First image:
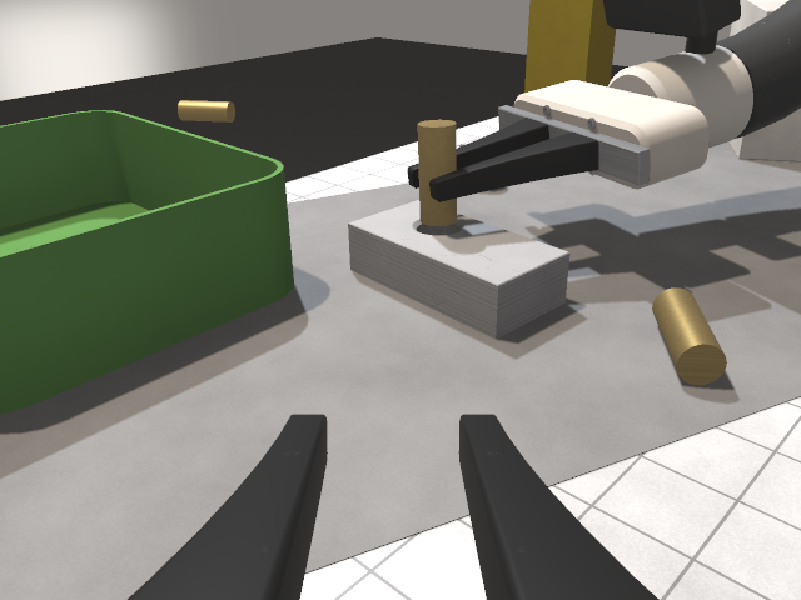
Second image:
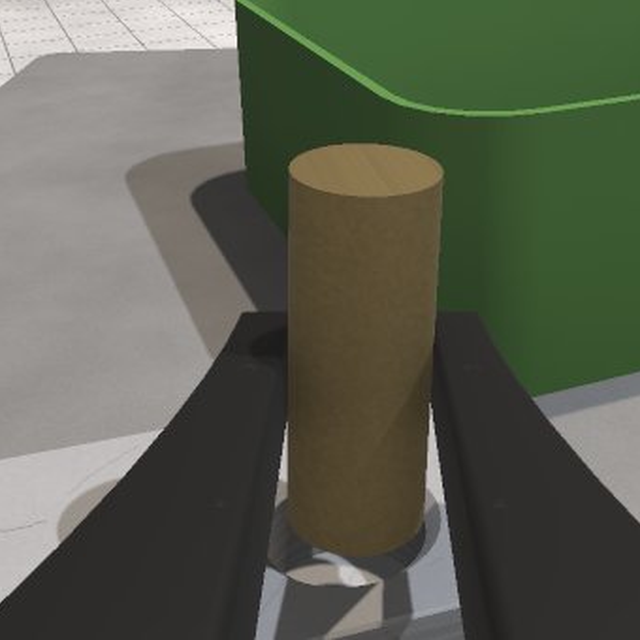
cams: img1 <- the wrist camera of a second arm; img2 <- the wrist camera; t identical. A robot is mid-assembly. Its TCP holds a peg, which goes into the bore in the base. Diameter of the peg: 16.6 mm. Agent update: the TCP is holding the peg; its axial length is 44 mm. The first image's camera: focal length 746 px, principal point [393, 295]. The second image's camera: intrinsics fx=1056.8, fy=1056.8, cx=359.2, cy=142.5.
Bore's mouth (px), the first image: [438, 225]
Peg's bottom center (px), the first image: [438, 220]
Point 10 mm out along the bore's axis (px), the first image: [438, 204]
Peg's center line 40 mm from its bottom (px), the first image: [436, 132]
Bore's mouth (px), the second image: [343, 517]
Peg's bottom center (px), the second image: [355, 509]
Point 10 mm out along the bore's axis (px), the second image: [341, 447]
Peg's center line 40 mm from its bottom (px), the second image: [365, 201]
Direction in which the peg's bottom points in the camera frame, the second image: [-0.03, 0.95, 0.32]
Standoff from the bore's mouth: 2 mm
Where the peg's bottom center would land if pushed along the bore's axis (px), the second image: [355, 522]
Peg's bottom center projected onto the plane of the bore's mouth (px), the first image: [438, 224]
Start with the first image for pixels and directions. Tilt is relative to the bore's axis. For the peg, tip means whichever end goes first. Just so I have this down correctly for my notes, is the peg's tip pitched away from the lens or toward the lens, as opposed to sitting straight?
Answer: Toward
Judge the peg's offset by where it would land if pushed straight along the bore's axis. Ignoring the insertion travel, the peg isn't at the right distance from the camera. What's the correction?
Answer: Bring it closer to the camera.
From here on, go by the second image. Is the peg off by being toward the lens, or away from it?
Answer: Toward the lens, 1 mm.
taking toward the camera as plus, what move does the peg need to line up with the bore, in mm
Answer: -1 mm
